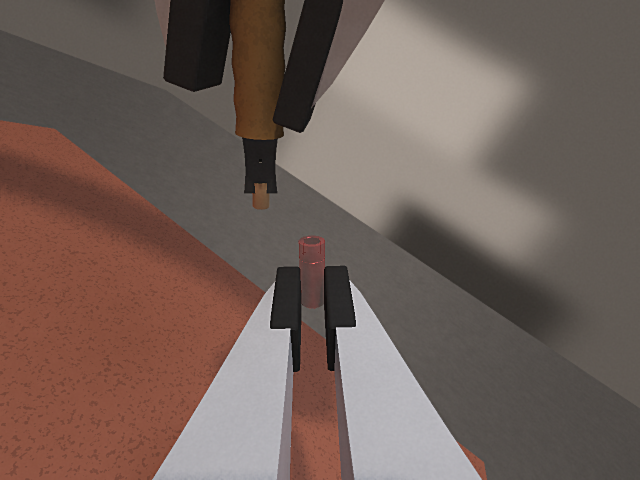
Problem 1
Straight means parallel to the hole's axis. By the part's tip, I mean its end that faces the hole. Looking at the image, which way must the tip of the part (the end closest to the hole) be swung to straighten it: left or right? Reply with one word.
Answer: right

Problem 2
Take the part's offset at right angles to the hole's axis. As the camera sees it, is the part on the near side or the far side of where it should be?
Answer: the near side

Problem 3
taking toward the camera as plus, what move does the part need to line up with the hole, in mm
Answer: -4.0 mm

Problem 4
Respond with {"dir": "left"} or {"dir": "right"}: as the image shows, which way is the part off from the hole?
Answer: {"dir": "left"}

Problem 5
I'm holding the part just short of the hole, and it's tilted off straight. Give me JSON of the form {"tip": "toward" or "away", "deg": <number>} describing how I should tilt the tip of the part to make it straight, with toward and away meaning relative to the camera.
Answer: {"tip": "toward", "deg": 6}
